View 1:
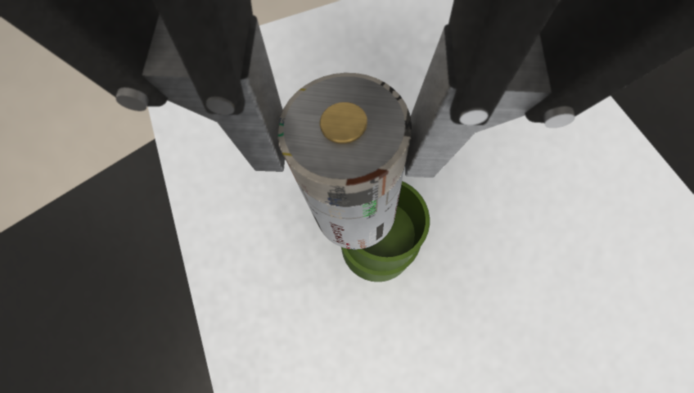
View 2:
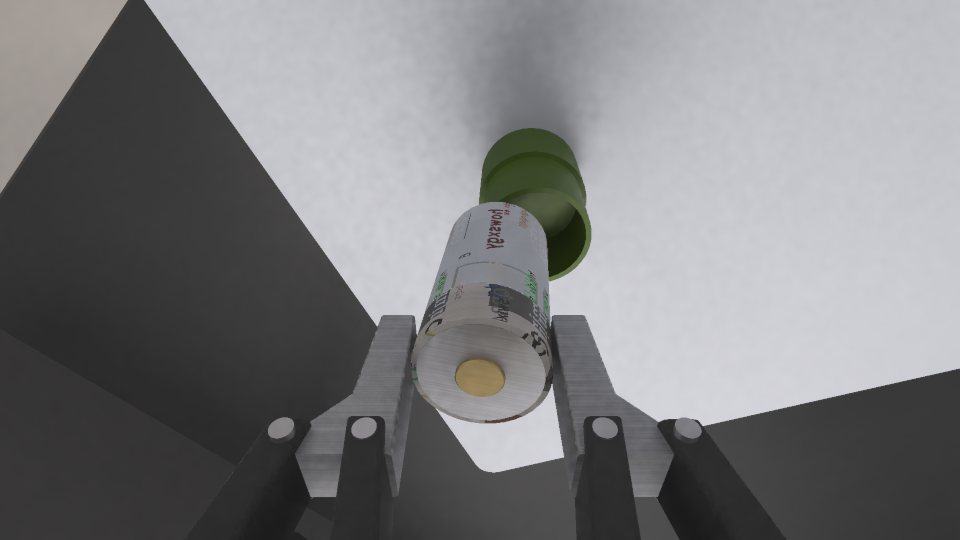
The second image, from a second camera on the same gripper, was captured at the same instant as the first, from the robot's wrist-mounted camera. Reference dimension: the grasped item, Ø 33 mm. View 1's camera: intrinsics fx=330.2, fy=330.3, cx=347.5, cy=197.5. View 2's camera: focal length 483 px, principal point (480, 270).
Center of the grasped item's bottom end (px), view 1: (355, 210)
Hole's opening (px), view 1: (385, 217)
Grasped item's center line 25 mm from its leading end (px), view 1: (351, 185)
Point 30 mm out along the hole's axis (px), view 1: (393, 192)
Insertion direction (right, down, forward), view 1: [0.02, 0.35, 0.94]
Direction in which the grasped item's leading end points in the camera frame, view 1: [0.07, 0.38, 0.92]
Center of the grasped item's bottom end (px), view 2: (497, 246)
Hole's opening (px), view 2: (535, 238)
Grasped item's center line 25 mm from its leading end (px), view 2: (492, 288)
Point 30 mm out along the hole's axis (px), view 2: (541, 288)
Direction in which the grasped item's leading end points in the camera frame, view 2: [0.10, -0.53, 0.85]
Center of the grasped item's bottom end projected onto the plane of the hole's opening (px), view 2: (497, 236)
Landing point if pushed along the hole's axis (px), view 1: (355, 215)

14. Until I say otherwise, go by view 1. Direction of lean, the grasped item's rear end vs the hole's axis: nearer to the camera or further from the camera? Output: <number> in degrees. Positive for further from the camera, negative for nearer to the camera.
1.3

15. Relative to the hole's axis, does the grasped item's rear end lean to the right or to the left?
Left

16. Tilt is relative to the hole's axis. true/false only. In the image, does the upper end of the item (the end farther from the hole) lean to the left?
true

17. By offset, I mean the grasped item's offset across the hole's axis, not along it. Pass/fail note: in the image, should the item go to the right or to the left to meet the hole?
To the right

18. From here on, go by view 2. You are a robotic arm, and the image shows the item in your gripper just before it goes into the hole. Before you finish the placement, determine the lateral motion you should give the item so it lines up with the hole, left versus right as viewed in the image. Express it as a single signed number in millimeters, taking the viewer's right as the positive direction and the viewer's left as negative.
+13 mm

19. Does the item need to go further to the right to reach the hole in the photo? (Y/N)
Y
